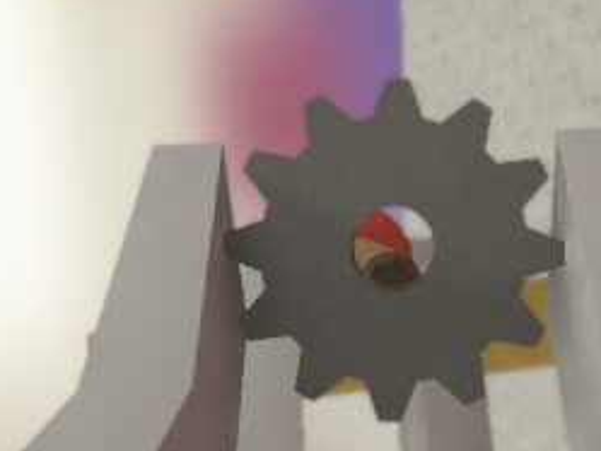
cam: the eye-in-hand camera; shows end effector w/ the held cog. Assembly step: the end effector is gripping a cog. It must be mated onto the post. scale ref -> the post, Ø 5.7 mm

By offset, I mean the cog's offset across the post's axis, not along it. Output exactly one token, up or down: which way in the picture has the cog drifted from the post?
up
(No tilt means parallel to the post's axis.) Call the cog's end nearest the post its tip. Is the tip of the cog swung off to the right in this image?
Yes.
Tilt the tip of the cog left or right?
Left
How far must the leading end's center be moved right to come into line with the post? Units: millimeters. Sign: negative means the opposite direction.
0.1
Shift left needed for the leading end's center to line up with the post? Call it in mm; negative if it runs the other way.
-0.1
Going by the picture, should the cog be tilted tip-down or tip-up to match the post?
tip-up
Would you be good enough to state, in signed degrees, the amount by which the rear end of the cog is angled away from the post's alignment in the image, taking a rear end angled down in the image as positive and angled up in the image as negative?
-2°
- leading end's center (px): (393, 246)
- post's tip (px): (391, 284)
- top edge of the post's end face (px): (391, 260)
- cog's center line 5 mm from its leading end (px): (393, 247)
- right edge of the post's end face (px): (415, 283)
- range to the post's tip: 12.0 cm
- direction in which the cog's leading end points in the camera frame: [-0.01, 0.04, 1.00]
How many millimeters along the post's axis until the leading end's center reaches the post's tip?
Can't tell exactly from nearly end-on: roughly 0 to 9 mm. A look from the side would settle it.
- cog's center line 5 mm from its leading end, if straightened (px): (402, 249)
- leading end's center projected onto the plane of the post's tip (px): (390, 245)
